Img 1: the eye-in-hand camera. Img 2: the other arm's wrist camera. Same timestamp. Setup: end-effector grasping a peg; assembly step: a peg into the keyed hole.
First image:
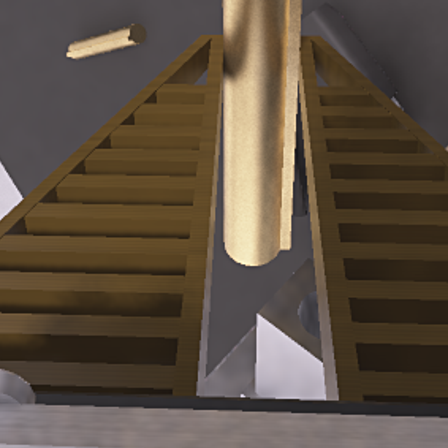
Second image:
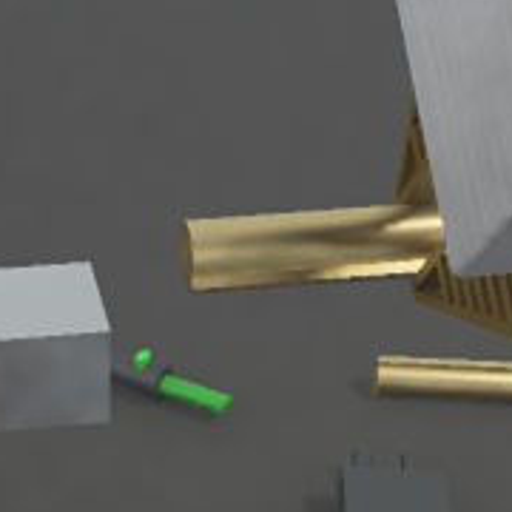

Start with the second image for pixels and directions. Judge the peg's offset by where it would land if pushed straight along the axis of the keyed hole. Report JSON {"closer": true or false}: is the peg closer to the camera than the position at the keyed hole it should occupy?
{"closer": false}
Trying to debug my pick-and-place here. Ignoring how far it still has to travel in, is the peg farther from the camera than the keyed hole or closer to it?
Farther
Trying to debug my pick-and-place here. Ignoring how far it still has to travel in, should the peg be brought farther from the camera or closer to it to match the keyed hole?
Closer
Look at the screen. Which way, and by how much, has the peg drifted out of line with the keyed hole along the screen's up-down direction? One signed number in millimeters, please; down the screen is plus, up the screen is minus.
-12.4 mm
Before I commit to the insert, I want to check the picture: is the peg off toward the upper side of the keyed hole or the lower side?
It's off toward the upper side in the picture.
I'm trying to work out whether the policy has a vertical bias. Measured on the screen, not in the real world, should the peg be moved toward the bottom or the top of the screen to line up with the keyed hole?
Bottom
